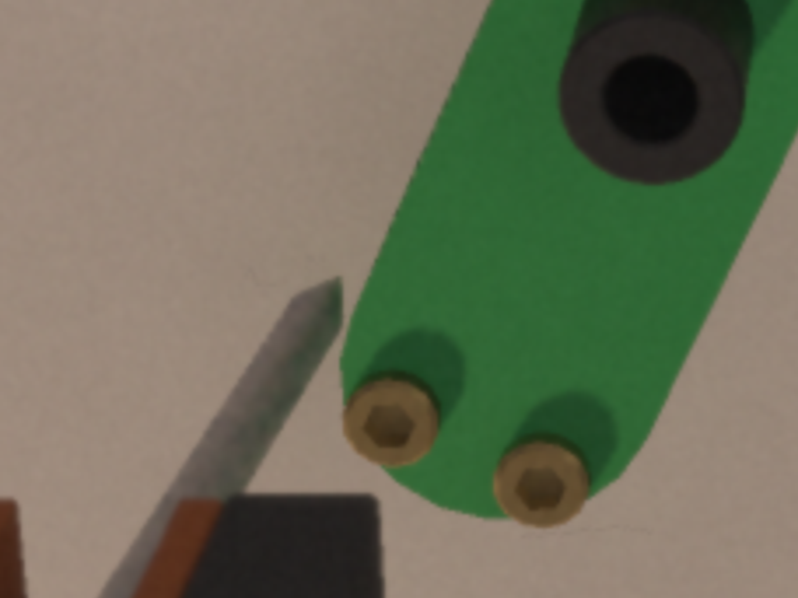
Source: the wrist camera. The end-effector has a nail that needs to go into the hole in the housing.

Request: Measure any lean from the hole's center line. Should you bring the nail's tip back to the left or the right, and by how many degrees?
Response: The left, 4°
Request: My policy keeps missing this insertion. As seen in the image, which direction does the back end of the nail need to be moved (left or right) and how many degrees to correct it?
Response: Right, 4 degrees
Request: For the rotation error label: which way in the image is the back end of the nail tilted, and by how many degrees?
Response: Left, 4°
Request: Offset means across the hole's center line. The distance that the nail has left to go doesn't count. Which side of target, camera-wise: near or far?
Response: Far.
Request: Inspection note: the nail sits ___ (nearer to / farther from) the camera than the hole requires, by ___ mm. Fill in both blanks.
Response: Farther from, 10.7 mm
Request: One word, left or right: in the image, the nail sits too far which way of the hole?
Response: left
